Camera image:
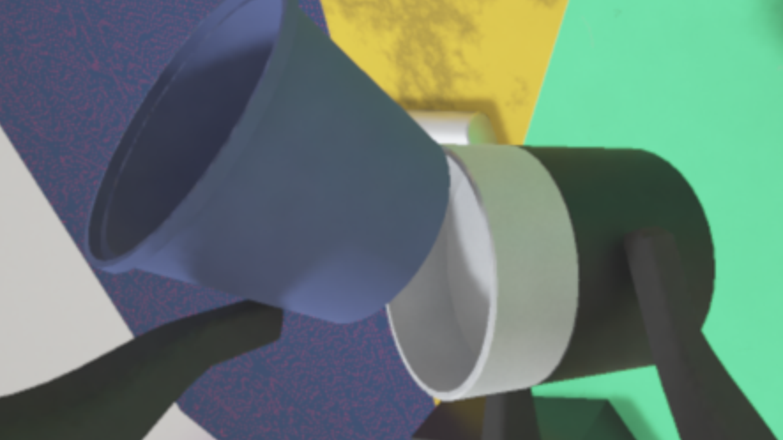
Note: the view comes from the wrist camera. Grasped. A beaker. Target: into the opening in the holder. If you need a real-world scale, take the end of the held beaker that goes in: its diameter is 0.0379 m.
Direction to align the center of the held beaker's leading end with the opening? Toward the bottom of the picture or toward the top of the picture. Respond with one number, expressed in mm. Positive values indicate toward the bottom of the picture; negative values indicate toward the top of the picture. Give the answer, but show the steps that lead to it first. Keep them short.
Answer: Leading end at (373, 223), opening at (429, 268)
Gap along the axis ≈ 12.6 mm
Pushed straight in, it lands at (434, 220)
Its miss has a component of 47.6 px toward the top of the picture
Scale that way ≈ 5.24 px/mm
Offset = 47.6 / 5.24 = 9.1 mm
So: +9.1
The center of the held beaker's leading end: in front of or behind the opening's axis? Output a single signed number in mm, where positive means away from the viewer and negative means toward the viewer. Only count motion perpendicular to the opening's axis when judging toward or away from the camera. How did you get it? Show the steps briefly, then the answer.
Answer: Leading end at (373, 223), opening at (429, 268)
Gap along the axis ≈ 12.6 mm
Pushed straight in, it lands at (434, 220)
Its miss has a component of 8.2 px toward the viewer
Scale that way ≈ 2.3 px/mm
Offset = 8.2 / 2.3 = 3.6 mm
So: -3.6
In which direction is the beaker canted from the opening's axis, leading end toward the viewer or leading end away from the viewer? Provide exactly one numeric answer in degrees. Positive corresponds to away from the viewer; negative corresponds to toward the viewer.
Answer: +17
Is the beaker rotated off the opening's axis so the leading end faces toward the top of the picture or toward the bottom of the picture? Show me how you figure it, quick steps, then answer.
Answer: Leading end at (373, 223)
30 mm back along its center line: (234, 142)
If it were straight, that would be at (200, 228)
The difference has a component of 81.3 px toward the top of the picture
At about 6.23 px/mm, that's 81.3 / 6.23 = 13.0 mm
Its rear end leans asin(13.0 / 30) = 26° that way, so its leading end points toward the bottom of the picture
So: Down
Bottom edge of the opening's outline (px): (435, 391)
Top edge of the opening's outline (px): (423, 151)
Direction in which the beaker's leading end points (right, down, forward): [0.67, 0.47, 0.57]
